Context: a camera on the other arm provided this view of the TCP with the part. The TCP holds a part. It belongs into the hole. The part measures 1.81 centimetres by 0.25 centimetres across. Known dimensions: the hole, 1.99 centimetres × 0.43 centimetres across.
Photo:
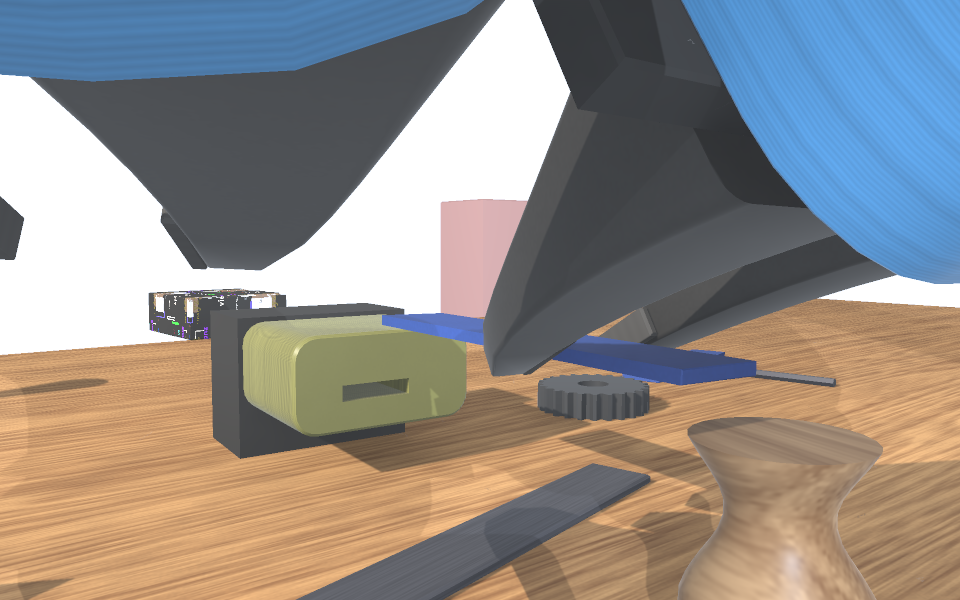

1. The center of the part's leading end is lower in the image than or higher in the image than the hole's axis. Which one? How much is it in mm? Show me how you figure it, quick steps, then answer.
Tip at (412, 318), hole at (376, 389)
Gap along the axis ≈ 9.8 mm
Pushed straight in, it lands at (394, 315)
Its miss has a component of 76.3 px up in the image
Scale that way ≈ 3.72 px/mm
Offset = 76.3 / 3.72 = 20.5 mm
Answer: Higher, 20.5 mm
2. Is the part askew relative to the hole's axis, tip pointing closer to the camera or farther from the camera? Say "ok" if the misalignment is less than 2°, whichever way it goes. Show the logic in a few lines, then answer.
Tip at (412, 318)
50 mm back along its center line: (531, 339)
If it were straight, that would be at (531, 339)
The difference has a component of 0.0 px farther from the camera
At about 3.79 px/mm, that's 0.0 / 3.79 = 0.0 mm
Its tail end leans asin(0.0 / 50) = 0° that way
Answer: ok
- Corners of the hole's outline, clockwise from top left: (342, 385), (409, 377), (409, 393), (342, 402)
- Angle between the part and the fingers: 31°
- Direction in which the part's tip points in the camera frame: [-0.56, -0.05, 0.83]
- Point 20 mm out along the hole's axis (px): (413, 403)
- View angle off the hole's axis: 29°
